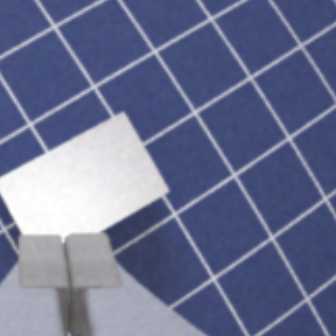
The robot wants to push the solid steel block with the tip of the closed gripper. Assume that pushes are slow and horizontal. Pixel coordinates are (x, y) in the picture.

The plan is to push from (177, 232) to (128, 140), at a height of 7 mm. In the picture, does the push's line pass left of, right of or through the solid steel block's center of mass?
Right of it

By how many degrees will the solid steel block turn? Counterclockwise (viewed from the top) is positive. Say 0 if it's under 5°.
45
